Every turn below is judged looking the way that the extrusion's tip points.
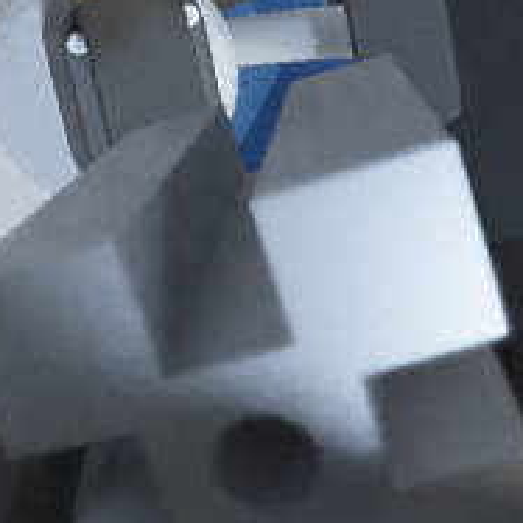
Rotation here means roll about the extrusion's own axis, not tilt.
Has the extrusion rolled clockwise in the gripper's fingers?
No
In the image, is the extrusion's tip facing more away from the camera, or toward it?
Away
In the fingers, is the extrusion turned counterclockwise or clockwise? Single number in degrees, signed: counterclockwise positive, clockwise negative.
17
